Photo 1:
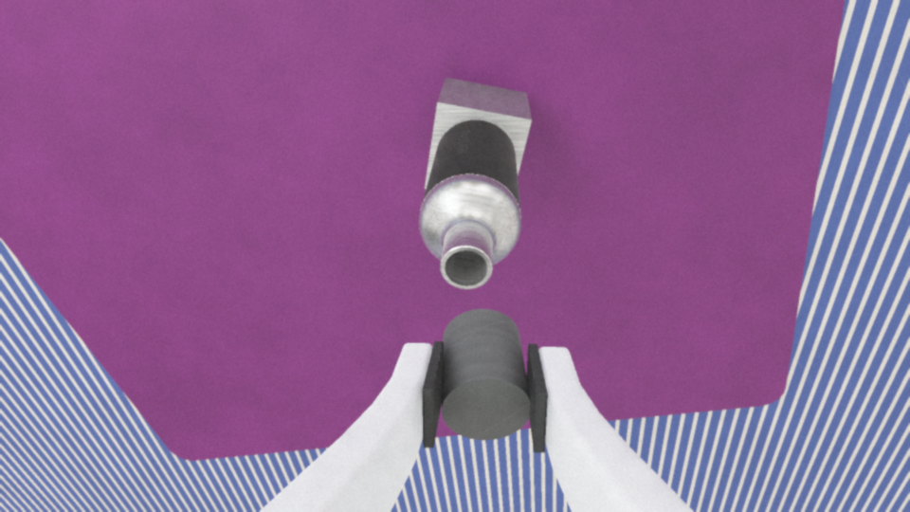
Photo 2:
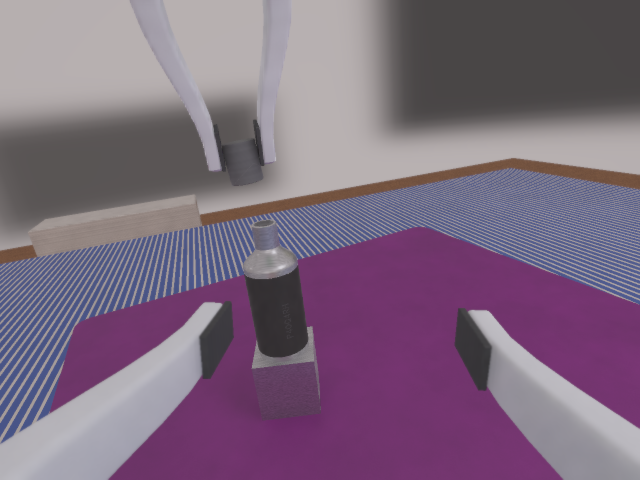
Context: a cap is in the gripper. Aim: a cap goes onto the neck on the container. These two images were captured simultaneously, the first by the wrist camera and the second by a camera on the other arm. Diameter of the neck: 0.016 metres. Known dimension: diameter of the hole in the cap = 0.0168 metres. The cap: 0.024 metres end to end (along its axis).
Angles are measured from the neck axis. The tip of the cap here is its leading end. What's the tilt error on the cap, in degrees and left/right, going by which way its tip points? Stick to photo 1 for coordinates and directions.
4.1° left
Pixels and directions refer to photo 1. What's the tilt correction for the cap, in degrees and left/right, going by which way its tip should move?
4.1° right
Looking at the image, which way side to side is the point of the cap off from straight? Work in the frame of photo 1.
Left
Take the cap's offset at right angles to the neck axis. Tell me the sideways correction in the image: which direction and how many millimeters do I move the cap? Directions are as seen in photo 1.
Left, 5 mm
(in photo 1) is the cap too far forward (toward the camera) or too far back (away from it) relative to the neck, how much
too far back, 4 mm
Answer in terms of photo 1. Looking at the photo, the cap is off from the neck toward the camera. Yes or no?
No
